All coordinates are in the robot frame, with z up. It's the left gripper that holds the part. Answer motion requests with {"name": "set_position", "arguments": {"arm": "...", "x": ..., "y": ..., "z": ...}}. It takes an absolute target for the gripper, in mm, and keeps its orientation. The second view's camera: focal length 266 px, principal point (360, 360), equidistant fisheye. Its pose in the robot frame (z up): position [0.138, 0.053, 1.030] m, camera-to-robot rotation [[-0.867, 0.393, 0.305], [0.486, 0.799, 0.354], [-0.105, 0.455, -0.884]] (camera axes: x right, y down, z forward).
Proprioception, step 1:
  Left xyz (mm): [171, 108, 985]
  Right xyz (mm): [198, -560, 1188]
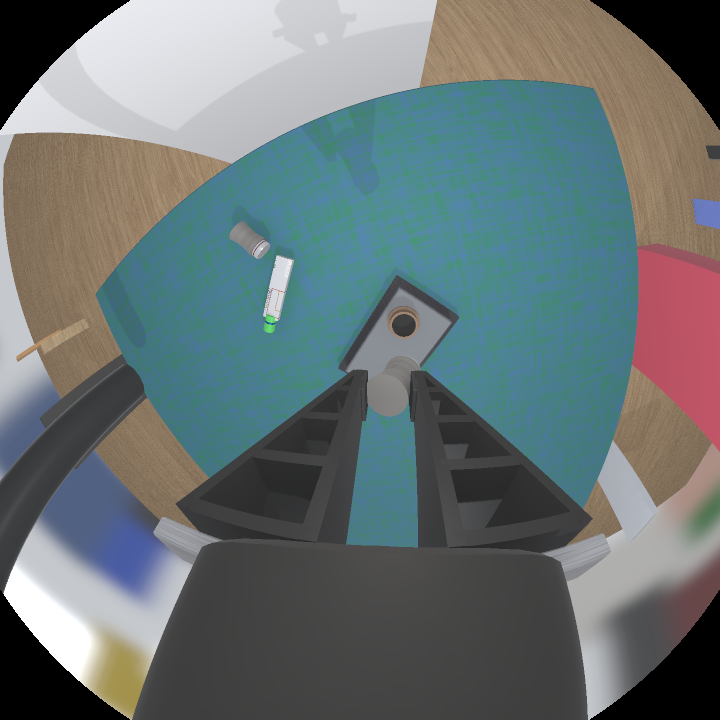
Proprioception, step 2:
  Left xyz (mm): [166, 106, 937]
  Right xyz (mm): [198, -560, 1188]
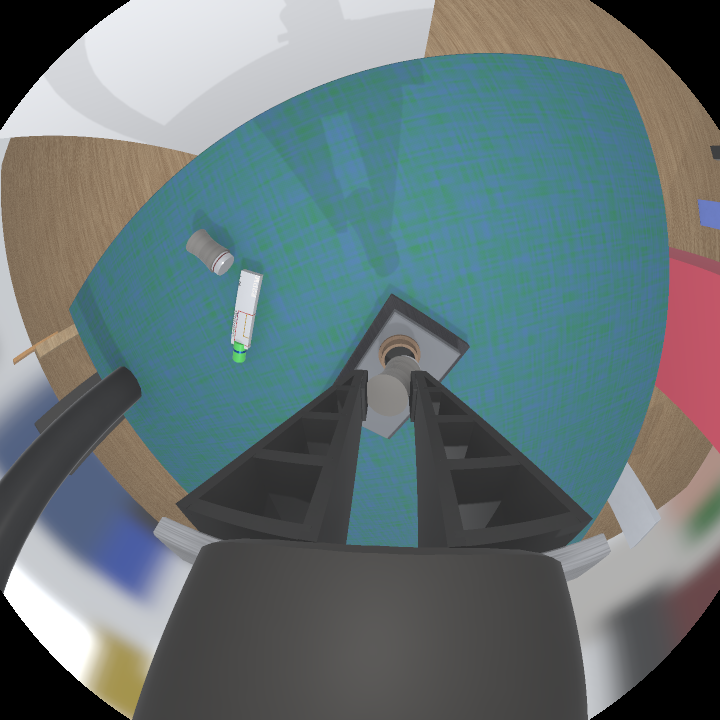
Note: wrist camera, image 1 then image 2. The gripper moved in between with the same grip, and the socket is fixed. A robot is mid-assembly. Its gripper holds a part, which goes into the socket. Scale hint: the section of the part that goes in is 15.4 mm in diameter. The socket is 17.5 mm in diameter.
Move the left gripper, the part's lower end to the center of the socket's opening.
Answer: {"name": "set_position", "arguments": {"arm": "left", "x": 170, "y": 109, "z": 917}}
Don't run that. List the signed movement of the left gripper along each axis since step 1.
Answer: [-5, -2, -48]
